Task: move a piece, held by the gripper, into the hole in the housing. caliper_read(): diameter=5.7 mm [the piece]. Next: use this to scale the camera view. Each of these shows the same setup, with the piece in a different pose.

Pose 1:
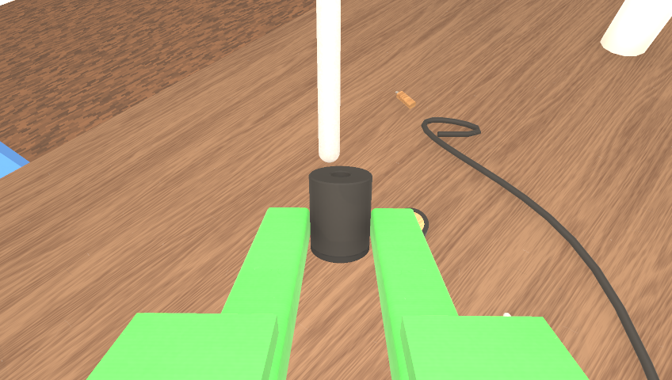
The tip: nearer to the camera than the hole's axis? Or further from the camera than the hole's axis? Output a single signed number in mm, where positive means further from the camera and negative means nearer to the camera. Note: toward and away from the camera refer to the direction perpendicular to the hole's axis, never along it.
-5
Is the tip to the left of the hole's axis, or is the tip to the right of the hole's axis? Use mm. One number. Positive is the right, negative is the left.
-3
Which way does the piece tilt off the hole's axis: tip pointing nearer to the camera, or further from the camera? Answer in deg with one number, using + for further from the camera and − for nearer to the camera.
0.0
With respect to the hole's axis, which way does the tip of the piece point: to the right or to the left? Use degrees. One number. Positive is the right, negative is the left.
0.0
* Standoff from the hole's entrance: 5 mm

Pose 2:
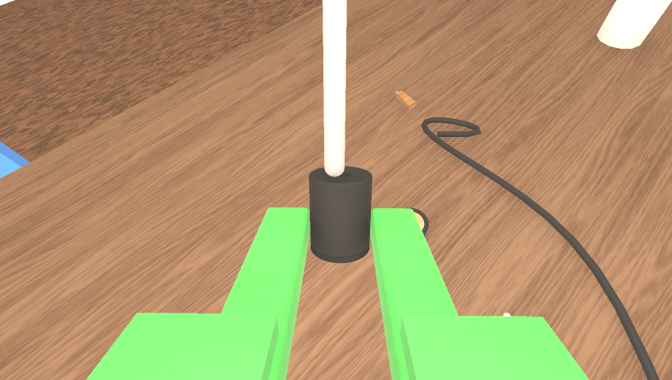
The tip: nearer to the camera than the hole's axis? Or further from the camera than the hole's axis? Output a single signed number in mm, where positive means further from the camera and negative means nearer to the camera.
-3
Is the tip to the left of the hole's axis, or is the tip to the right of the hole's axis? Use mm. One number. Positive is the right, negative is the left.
-2
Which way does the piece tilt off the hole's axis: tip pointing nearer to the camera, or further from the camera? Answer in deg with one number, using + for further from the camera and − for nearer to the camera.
0.0
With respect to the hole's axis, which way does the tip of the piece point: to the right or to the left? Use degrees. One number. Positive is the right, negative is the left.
0.0
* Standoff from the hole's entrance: 0 mm

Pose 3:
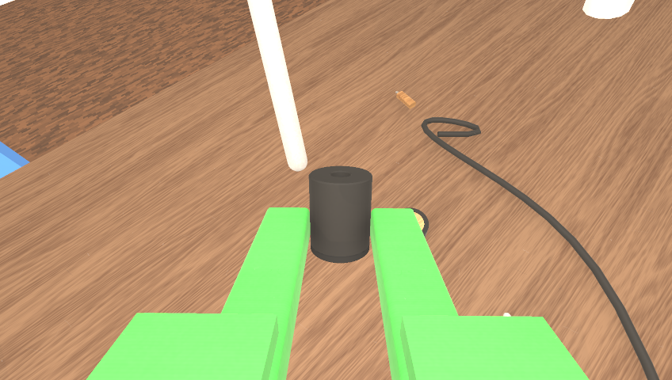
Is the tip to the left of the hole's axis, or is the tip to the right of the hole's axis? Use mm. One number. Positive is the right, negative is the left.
-12
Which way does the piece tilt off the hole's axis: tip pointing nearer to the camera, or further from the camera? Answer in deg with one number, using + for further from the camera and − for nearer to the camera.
+0.2
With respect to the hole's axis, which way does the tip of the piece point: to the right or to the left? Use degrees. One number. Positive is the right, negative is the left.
+10.7
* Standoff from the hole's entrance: 1 mm
